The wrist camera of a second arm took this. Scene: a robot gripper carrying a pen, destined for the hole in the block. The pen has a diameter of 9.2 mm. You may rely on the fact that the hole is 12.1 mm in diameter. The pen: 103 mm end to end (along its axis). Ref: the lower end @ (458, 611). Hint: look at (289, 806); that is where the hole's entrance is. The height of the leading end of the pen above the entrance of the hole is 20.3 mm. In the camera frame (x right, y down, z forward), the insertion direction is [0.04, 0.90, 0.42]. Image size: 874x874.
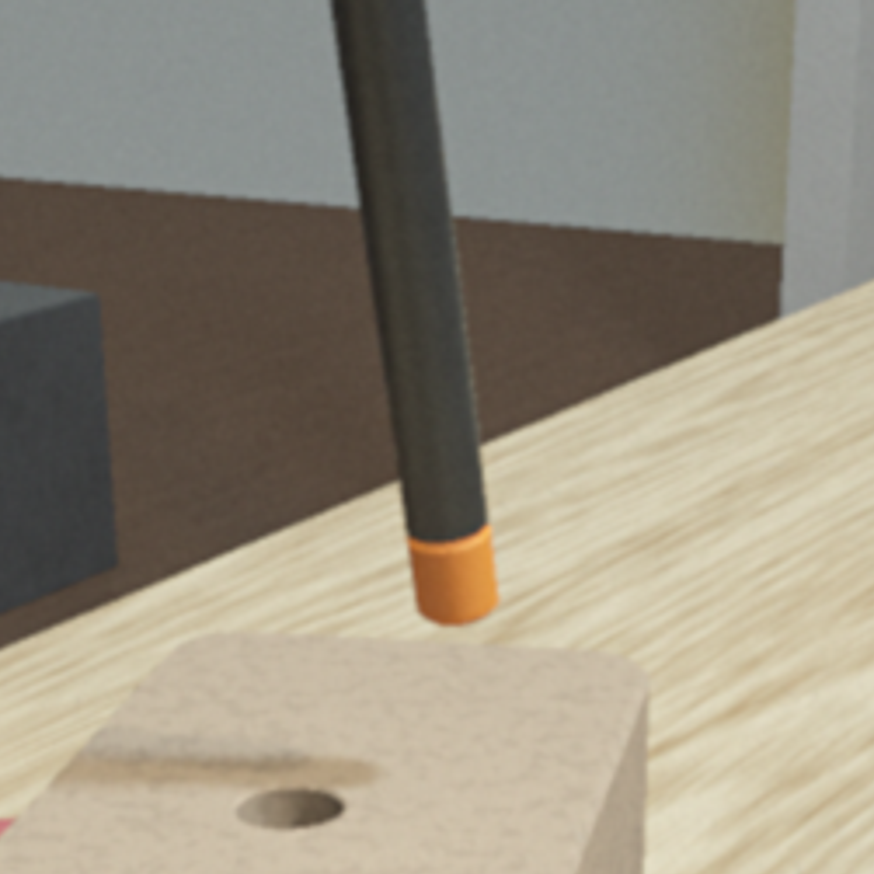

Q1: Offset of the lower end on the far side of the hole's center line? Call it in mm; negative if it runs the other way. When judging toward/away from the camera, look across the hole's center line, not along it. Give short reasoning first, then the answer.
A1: Lower end at (458, 611), hole at (289, 806)
Gap along the axis ≈ 20.3 mm
Pushed straight in, it lands at (459, 783)
Its miss has a component of 18.6 px away from the camera
Scale that way ≈ 3.49 px/mm
Offset = 18.6 / 3.49 = 5.3 mm
So: +5.3
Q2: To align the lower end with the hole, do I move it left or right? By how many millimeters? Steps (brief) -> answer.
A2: Lower end at (458, 611), hole at (289, 806)
Gap along the axis ≈ 20.3 mm
Pushed straight in, it lands at (459, 783)
Its miss has a component of 170.8 px right
Scale that way ≈ 8.96 px/mm
Offset = 170.8 / 8.96 = 19.1 mm
So: left, 19.1 mm
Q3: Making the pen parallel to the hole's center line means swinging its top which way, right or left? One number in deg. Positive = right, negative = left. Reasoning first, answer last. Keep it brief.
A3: Lower end at (458, 611)
50 mm back along its center line: (398, 156)
If it were straight, that would be at (455, 136)
The difference has a component of 58.9 px left
At about 10.1 px/mm, that's 58.9 / 10.1 = 5.8 mm
Its top leans asin(5.8 / 50) = 7° that way, so its lower end points right
So: +7
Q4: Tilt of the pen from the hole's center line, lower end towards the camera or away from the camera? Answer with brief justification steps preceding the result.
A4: If it were straight, the pen would be seen about 71° from end-on
It's seen about 64° from end-on
Its top leans 71 - 64 = 7° towards the camera, so its lower end points away from the camera
So: away
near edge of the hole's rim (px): (288, 828)
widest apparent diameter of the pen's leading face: 65 px
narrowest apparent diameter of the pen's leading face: 29 px
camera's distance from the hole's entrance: 27.0 cm
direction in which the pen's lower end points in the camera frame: [0.16, 0.83, 0.53]
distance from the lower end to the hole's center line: 19.8 mm
